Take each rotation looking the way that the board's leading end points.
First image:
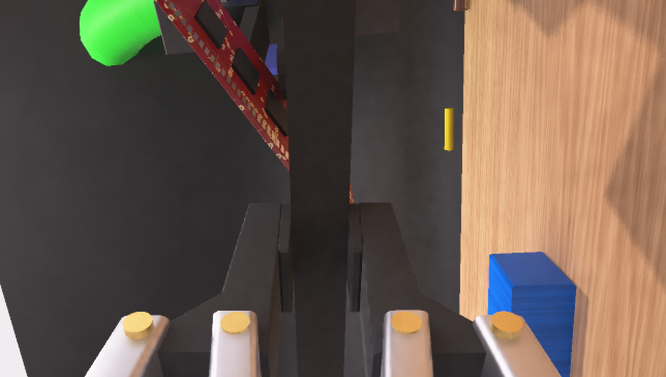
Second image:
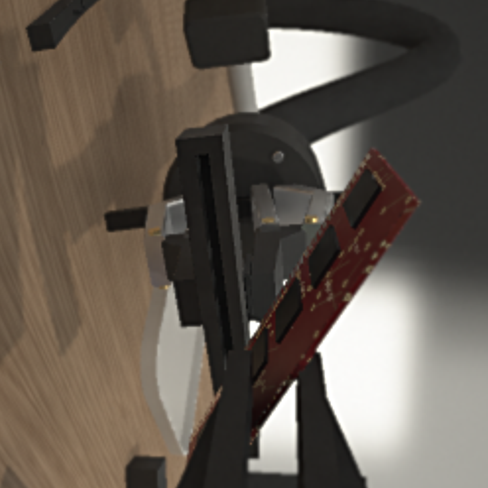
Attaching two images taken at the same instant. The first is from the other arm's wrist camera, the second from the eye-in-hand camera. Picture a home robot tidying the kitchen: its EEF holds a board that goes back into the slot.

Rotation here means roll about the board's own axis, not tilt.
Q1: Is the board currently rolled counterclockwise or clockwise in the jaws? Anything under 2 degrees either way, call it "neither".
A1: Clockwise

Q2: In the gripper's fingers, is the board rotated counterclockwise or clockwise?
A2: Clockwise
